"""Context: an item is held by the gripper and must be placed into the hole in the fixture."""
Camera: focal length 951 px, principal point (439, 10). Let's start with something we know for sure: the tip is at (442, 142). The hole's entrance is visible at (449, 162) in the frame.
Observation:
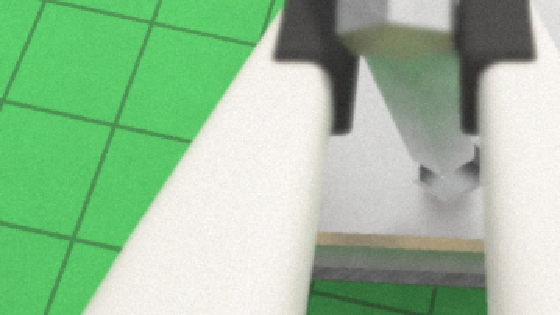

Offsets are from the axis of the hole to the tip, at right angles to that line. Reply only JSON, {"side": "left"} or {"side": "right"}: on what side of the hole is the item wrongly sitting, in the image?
{"side": "left"}
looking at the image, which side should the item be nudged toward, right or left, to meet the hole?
right
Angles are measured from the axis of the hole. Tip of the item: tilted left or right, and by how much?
Right by 2°
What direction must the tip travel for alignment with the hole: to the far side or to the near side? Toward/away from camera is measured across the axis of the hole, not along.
far side
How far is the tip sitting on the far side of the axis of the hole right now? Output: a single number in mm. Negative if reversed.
-0.7
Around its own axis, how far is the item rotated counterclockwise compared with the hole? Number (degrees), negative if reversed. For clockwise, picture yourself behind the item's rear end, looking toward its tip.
+3
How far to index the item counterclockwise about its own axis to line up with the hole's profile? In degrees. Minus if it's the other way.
-3
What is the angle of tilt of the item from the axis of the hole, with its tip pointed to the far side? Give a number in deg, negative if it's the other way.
+5
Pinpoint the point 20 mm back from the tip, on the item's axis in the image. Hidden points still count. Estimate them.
(431, 101)
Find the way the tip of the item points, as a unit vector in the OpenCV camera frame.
[0.06, 0.34, 0.94]
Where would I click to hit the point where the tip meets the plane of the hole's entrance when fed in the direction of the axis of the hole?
(444, 167)
